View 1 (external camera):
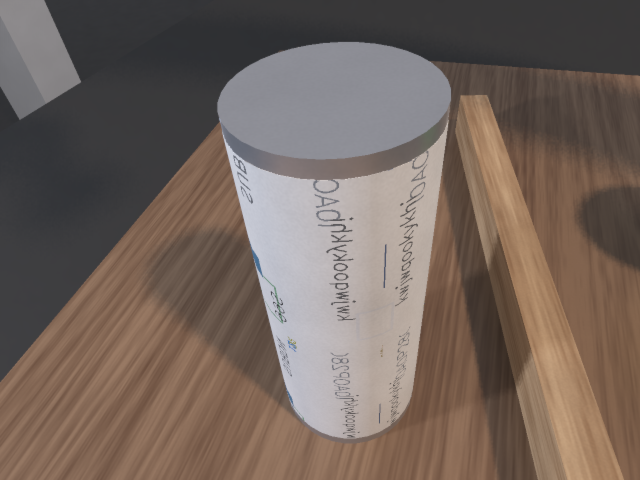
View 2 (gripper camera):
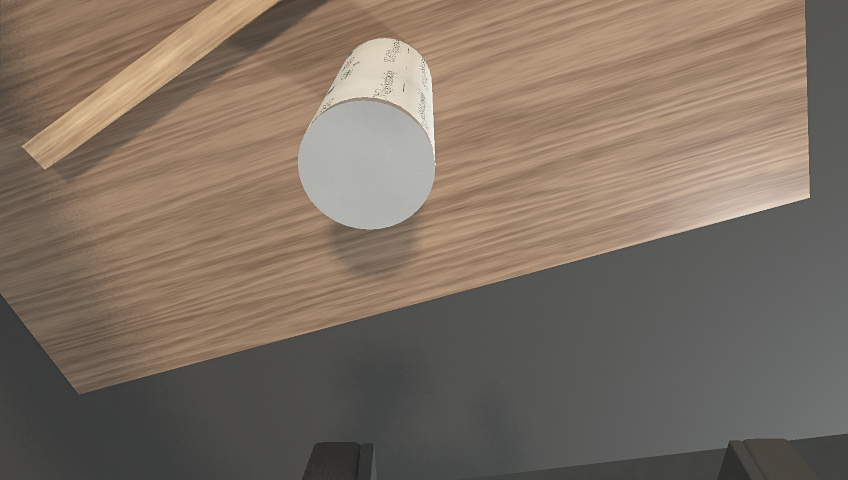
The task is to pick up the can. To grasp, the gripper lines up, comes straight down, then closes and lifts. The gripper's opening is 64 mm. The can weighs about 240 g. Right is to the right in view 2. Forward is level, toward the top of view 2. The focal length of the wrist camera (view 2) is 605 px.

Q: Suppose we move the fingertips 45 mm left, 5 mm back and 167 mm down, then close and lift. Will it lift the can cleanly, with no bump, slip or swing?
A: Yes
